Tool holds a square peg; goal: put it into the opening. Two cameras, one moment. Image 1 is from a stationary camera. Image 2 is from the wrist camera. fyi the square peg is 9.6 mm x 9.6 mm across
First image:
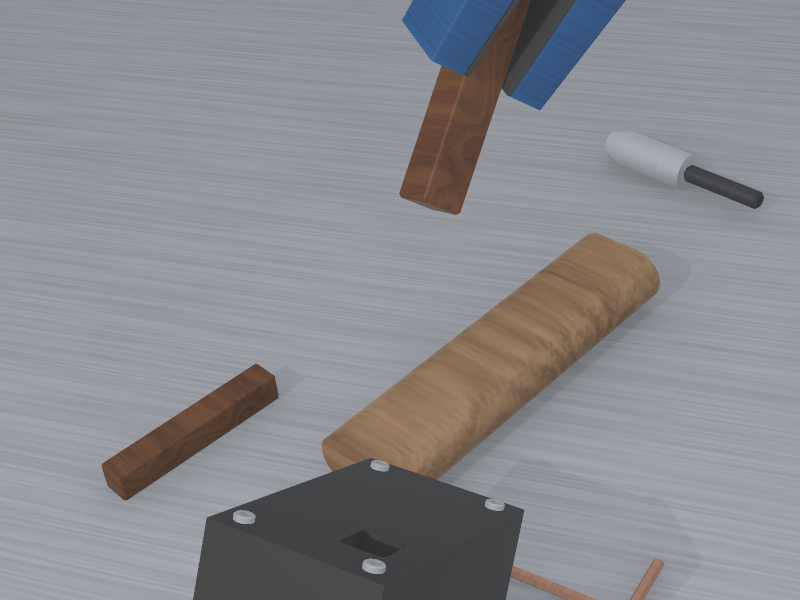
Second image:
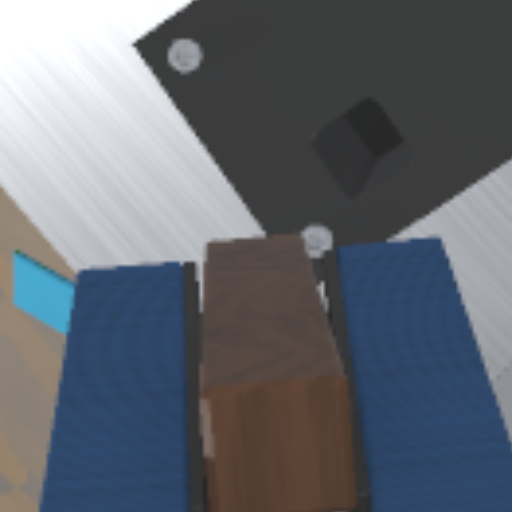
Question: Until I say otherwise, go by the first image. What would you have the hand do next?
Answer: Tilt the square peg's tail end 8° left and 11° towards the camera, pivoting on its leading end. Roll it 30° counterclockwise, as seen from its tail end. Move the square peg 1.8 mm right and 0.8 mm towards the camera. Then guide it straight in.

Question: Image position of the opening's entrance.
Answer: (373,543)

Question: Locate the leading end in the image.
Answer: (428,206)

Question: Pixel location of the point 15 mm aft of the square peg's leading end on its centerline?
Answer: (452,134)

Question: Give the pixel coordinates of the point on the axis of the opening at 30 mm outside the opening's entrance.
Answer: (399,405)

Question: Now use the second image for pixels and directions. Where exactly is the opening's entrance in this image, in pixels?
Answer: (362,149)

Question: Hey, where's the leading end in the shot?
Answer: (258,284)

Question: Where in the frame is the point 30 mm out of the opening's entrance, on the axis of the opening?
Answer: (330,201)

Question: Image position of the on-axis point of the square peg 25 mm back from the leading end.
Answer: (265,341)

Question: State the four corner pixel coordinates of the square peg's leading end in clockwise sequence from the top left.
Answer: (211,246), (297,238), (304,321), (219,329)

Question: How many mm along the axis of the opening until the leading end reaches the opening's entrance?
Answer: 70.8 mm

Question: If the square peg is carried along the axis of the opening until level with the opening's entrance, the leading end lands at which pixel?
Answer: (353,137)

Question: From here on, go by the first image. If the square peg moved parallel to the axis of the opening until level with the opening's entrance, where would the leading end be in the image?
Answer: (365,540)

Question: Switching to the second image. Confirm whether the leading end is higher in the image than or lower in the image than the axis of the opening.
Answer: higher
